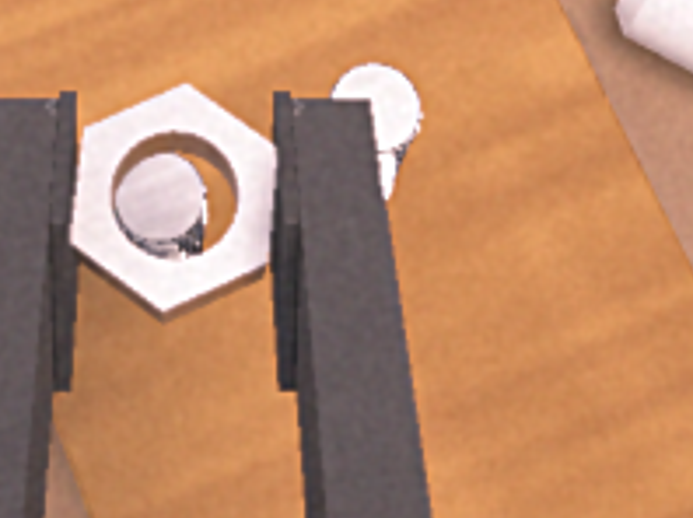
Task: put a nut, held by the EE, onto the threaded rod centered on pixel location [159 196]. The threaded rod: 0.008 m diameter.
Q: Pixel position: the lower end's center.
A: (174, 214)

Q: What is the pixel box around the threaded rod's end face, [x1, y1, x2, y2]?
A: [112, 149, 205, 243]

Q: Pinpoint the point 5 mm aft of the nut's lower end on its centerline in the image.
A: (174, 200)

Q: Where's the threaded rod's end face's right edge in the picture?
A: (205, 196)

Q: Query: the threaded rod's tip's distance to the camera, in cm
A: 18.0 cm

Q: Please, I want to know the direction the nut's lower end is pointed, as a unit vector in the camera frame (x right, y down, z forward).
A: [0.00, 0.40, 0.92]

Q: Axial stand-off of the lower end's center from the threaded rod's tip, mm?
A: Hard to tell when looking along the axis: probably 26 to 45 mm. A side view would help.

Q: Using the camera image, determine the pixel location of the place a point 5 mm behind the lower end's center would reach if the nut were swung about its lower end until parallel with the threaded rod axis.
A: (174, 200)

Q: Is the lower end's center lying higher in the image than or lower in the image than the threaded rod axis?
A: lower

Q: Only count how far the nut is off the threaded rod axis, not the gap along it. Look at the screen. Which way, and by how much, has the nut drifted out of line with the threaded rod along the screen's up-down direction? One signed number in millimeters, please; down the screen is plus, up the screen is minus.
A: +7.2 mm

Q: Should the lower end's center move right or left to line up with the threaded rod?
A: left

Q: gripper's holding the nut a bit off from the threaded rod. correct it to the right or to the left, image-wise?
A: to the left

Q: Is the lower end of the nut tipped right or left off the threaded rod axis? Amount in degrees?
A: 0.0°

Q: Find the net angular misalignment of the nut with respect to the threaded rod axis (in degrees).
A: 0.0°
